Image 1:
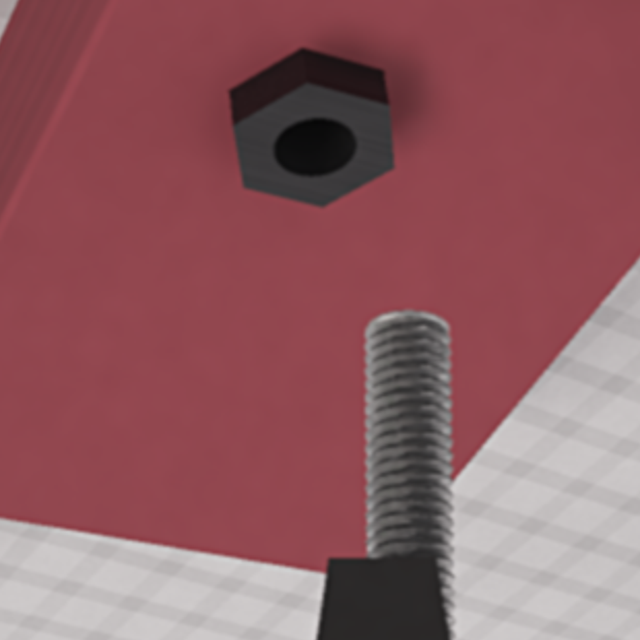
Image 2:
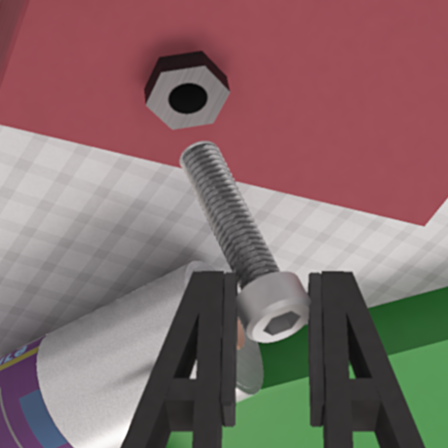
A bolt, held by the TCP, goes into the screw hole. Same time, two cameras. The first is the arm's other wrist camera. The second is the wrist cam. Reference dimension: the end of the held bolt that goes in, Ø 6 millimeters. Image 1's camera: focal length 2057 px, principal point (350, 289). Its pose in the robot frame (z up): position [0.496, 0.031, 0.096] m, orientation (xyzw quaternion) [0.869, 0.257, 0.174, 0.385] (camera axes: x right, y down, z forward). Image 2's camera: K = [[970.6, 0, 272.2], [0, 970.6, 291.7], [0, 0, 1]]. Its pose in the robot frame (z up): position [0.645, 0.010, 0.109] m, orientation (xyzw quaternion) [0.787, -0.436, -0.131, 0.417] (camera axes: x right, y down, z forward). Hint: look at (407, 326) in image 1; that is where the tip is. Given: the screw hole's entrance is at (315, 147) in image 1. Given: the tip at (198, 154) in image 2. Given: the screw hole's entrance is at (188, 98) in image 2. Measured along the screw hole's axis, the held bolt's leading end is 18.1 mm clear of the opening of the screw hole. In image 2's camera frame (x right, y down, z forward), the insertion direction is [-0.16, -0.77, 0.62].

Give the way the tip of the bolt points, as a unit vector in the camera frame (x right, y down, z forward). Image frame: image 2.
[-0.39, -0.78, 0.49]
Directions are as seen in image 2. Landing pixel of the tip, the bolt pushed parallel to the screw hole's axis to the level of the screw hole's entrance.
(185, 74)
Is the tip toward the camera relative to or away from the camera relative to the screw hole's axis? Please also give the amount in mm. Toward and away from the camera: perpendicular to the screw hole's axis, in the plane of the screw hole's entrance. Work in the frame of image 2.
toward, 4.7 mm
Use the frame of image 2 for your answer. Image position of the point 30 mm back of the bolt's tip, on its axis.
(280, 321)
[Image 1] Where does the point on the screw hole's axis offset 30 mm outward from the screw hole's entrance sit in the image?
(358, 474)
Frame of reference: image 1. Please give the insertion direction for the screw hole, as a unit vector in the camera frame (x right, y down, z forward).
[-0.11, -0.76, 0.64]
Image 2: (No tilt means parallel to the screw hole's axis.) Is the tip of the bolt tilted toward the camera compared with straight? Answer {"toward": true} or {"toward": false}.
{"toward": true}
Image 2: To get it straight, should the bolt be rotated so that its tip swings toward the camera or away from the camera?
Away from the camera
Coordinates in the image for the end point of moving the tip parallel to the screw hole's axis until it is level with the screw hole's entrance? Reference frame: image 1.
(378, 141)
